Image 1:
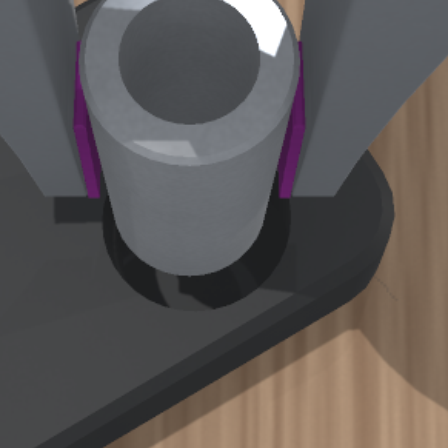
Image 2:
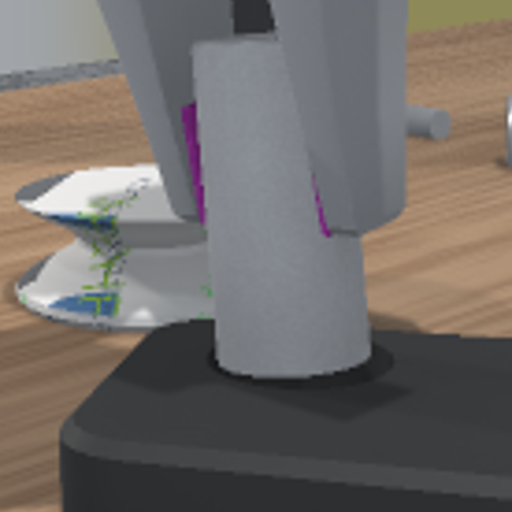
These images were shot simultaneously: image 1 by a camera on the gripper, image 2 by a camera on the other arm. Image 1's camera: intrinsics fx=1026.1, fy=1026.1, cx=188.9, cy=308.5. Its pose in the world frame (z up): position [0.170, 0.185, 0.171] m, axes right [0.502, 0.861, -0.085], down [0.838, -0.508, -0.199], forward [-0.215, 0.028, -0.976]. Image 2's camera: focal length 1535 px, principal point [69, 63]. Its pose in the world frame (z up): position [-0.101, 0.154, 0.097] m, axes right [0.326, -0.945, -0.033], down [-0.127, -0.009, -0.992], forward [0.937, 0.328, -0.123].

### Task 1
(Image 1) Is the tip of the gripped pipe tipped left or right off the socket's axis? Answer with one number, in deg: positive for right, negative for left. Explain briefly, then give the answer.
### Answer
Tip at [189, 201]
30 mm back along its center line: [189, 126]
If it were straight, that would be at [168, 127]
The difference has a component of 20.4 px right
At about 8.2 px/mm, that's 20.4 / 8.2 = 2.5 mm
Its top leans asin(2.5 / 30) = 5° that way, so its tip points left
So: -5

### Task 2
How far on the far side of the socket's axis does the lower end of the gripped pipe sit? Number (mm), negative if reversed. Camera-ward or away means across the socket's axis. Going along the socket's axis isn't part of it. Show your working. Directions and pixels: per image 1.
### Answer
Image 1: tip at [189, 201], socket at [195, 218]
Image 2: tip at [293, 356], socket at [299, 358]
Let g be the gap along the axis, d the offset away from image 1's camera, and s the offset to the right in image 1
s ≈ -0.2 mm
In image 1 it looks 2.7 mm out along the axis: 0.3 g + 0.96 d = 2.7
In image 2 it looks 0.3 mm out along the axis: 0.95 g - 0.28 d + 0.14 s = 0.3
Solving: g = 1.1 mm, d = 2.5 mm
So: 2.5
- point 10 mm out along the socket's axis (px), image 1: [190, 198]
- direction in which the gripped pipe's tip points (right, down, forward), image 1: [0.00, 0.20, 0.98]
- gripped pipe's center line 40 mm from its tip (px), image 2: [272, 95]
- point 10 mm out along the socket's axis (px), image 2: [298, 295]
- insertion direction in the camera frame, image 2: [0.03, 0.99, 0.12]
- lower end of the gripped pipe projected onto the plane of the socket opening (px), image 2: [293, 363]
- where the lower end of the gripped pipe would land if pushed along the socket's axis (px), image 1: [190, 203]

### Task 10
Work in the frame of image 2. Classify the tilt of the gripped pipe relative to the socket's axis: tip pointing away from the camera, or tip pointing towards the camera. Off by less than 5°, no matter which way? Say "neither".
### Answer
neither

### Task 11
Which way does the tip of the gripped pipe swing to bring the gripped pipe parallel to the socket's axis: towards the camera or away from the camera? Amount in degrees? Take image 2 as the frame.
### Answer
away, 3°

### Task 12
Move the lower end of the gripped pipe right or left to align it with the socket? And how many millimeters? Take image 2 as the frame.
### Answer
right, 0.9 mm

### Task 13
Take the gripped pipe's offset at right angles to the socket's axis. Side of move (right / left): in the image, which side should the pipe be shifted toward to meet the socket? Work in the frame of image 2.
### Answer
Right

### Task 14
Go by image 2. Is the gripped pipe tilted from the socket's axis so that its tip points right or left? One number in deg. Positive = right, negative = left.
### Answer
4
